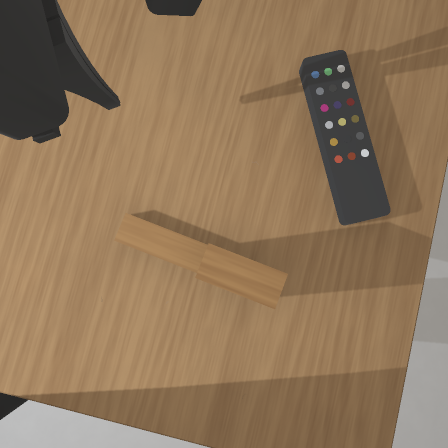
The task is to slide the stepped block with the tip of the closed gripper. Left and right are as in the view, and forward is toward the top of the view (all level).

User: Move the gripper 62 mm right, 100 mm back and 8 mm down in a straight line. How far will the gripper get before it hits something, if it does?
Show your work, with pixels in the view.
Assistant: Path of the gripper's tip: (114, 104) to (192, 231)
Height above the table: 56 mm to 48 mm
Nothing is in the way.
Answer: All the way
